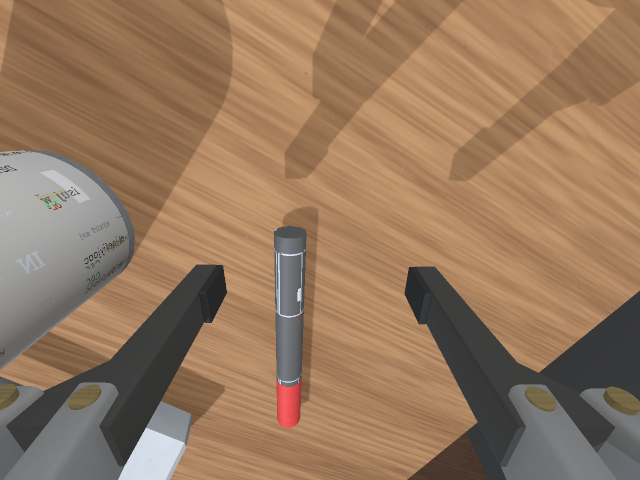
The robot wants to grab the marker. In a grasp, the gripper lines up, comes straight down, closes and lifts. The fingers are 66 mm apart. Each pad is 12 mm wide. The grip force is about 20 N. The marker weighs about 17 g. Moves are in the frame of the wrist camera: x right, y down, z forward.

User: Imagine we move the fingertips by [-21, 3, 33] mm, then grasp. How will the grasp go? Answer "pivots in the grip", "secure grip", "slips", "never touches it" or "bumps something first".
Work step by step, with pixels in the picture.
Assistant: Open fingertips: [206, 276] and [342, 277]
Their height above the table: 20 mm
Way in: clear.
Between the pads: nothing. They close 4 mm short of it.
Answer: never touches it

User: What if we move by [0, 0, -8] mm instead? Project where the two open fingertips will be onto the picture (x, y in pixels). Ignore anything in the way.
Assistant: [217, 282] and [413, 283]

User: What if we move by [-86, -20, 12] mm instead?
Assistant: [23, 224] and [187, 226]
